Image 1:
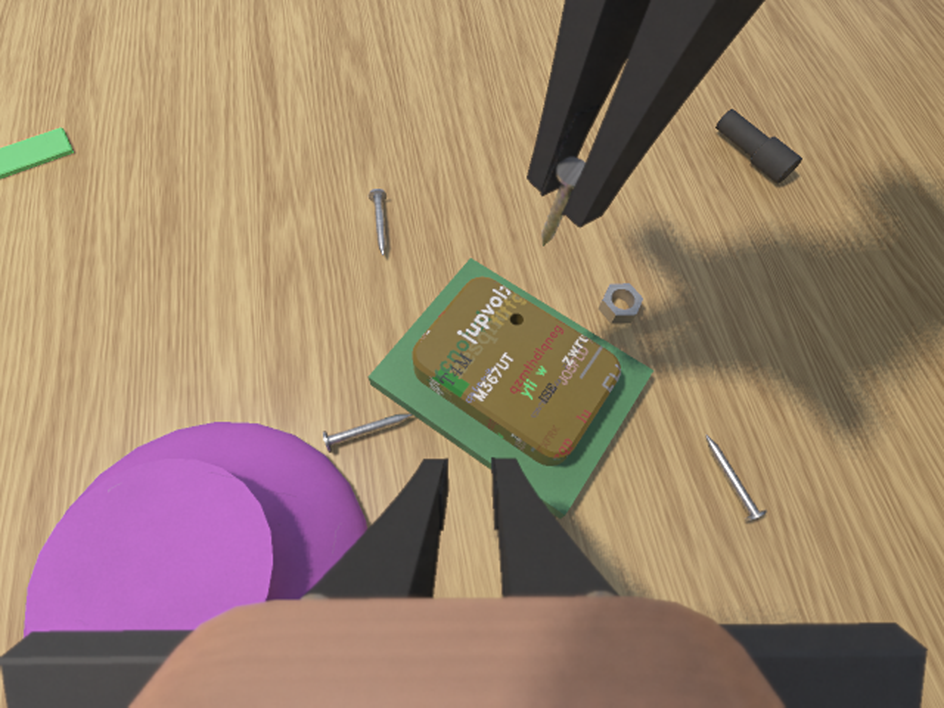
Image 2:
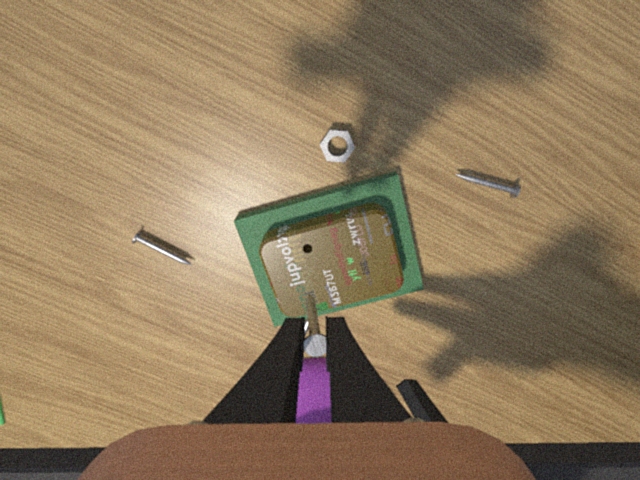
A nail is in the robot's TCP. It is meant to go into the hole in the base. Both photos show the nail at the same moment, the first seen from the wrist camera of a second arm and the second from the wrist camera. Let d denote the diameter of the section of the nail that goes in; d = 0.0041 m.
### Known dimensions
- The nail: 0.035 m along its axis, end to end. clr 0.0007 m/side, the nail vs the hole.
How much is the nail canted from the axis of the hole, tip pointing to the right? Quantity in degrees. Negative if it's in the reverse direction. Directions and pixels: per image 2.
-5
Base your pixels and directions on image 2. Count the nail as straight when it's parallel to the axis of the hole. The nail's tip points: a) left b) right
a
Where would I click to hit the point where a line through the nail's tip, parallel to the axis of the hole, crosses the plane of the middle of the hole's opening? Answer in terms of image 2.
x=311, y=246
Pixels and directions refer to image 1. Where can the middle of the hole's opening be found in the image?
x=516, y=319
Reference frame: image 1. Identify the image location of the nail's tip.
x=543, y=245
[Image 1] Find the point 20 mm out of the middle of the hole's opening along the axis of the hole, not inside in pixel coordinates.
x=523, y=293
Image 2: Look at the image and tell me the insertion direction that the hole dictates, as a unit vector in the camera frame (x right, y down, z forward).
[0.01, -0.37, 0.93]
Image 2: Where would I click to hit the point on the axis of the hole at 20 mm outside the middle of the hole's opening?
x=306, y=264
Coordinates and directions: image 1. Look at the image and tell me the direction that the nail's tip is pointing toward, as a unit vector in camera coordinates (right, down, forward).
[-0.10, 0.35, 0.93]
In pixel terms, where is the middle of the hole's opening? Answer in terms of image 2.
x=307, y=248
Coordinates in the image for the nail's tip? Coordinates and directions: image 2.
x=309, y=294
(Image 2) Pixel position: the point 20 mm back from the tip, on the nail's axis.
x=313, y=320
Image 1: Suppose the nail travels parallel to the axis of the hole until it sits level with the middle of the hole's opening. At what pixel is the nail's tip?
x=522, y=321
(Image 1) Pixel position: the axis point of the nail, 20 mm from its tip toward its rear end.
x=559, y=207
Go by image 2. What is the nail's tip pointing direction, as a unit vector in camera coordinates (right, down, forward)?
[-0.08, -0.37, 0.93]
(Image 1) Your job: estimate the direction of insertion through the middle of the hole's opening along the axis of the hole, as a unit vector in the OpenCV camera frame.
[-0.05, 0.42, 0.91]
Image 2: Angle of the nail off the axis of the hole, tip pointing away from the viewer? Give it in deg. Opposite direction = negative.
0
